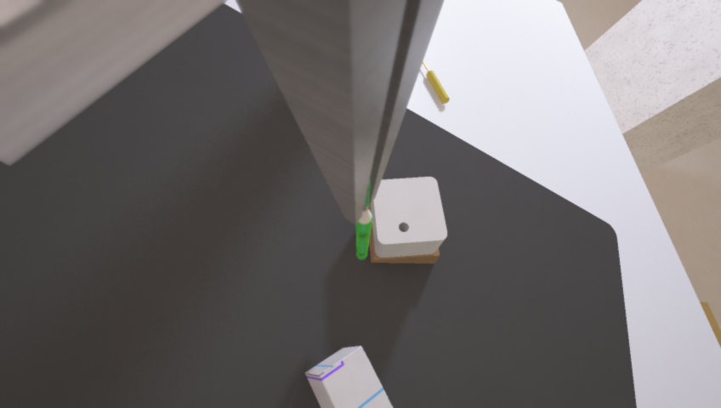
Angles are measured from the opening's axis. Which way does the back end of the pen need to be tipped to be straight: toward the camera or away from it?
The back end needs to be tipped away from the camera.

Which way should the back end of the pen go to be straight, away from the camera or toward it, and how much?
Away from the camera, 6 degrees.

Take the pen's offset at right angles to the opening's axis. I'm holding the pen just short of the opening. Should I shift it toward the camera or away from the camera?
I should shift it away from the camera.

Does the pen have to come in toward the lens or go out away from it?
out

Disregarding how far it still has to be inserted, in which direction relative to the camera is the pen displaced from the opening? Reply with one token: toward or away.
toward

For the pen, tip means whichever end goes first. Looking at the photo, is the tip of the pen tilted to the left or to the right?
To the left.

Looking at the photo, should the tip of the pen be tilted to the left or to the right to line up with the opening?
To the right.

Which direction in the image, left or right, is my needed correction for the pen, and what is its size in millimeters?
Right, 27.5 mm
